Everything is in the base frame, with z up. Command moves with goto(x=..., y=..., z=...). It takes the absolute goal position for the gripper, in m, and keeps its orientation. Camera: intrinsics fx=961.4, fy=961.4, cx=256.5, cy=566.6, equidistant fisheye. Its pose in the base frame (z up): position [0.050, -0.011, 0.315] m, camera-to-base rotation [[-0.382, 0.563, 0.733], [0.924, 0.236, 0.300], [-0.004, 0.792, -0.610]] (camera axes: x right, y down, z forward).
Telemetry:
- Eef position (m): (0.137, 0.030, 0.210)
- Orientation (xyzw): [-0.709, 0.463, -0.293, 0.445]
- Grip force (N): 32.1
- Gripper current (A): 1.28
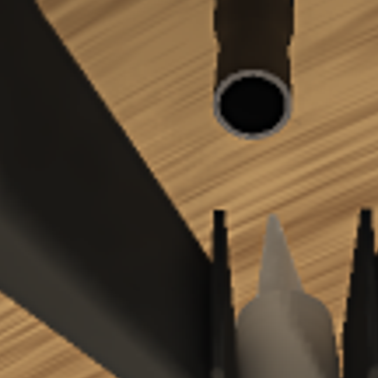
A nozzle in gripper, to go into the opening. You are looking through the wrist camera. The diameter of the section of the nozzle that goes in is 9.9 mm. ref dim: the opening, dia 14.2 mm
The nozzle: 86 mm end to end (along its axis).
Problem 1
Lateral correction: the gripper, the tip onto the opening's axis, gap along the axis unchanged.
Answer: goto(x=0.134, y=0.024, z=0.210)
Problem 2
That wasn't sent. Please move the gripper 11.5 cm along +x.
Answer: goto(x=0.252, y=0.030, z=0.210)
